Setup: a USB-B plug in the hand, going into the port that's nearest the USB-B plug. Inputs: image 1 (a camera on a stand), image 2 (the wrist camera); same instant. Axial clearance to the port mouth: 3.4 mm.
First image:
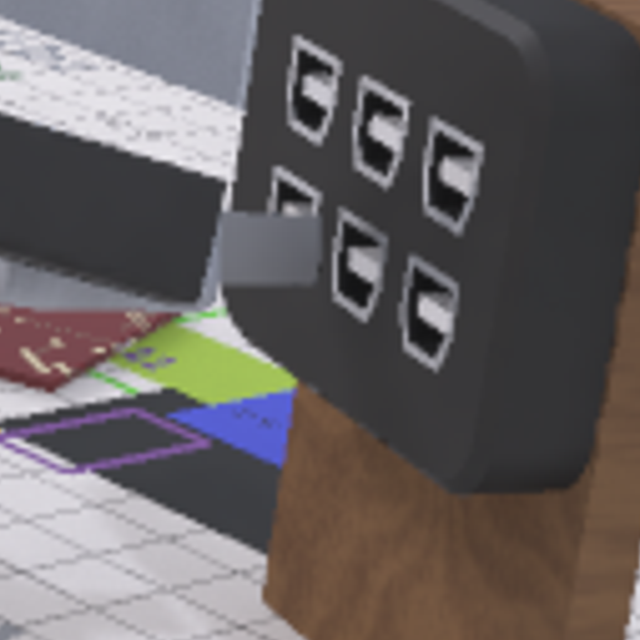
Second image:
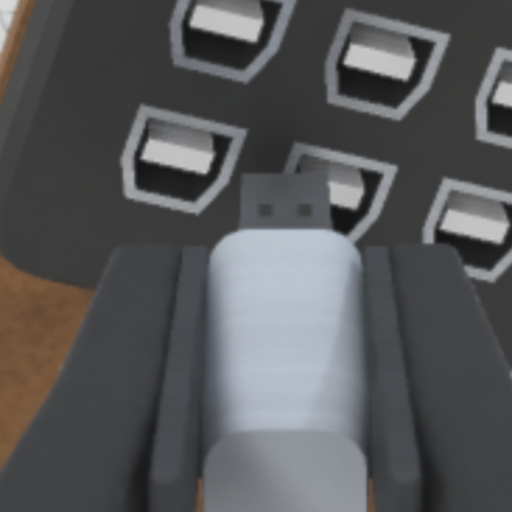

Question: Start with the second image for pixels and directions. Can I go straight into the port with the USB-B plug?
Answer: Not yet. Swing the USB-B plug's tail end 6° right and 3° farther from the camera, pivoting on its tip. Turn it 19° clockwise, as seen from its tail end. Move the USB-B plug 4 mm right and 2 mm farther from the camera. Then push it straight in.
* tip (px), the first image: (307, 250)
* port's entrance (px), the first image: (357, 266)
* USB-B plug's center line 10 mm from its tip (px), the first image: (218, 248)
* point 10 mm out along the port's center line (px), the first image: (272, 267)
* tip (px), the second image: (285, 207)
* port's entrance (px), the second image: (329, 197)
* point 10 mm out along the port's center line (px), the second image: (344, 267)
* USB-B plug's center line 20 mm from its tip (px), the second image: (285, 357)
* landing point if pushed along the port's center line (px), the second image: (281, 184)
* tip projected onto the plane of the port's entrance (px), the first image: (335, 250)
